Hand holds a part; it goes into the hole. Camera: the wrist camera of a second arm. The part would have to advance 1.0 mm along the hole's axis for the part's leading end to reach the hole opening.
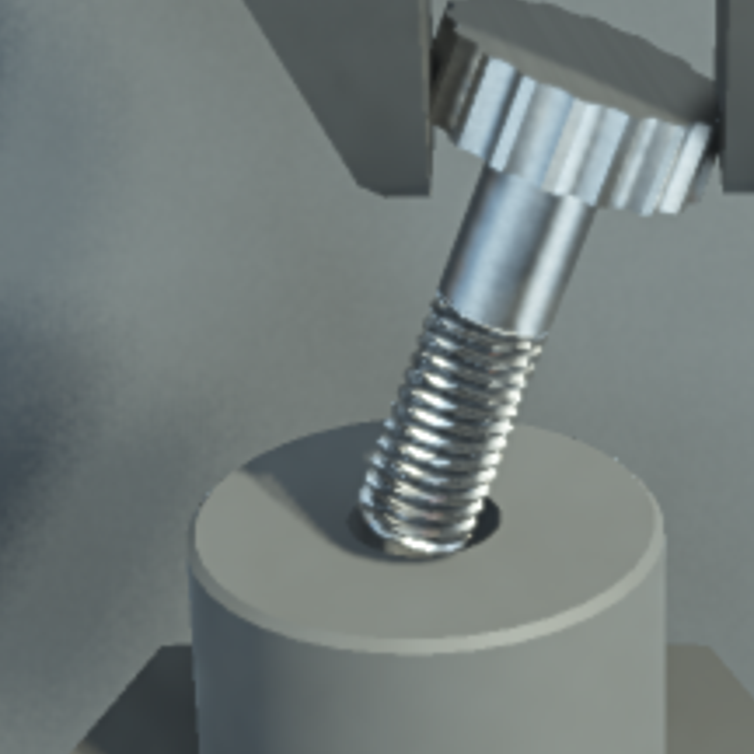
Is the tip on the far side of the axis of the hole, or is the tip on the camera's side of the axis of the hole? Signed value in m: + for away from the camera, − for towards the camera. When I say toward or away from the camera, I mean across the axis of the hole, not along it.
-0.0021
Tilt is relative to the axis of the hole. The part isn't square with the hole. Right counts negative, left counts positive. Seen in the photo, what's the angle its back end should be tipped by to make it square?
21°
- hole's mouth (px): [424, 518]
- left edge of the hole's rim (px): [347, 521]
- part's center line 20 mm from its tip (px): [578, 88]
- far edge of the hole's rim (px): [423, 482]
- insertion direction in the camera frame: [0.03, 0.95, 0.30]
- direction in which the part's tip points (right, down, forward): [-0.33, 0.90, 0.28]
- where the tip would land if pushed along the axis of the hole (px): [412, 543]
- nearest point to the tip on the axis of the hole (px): [423, 497]
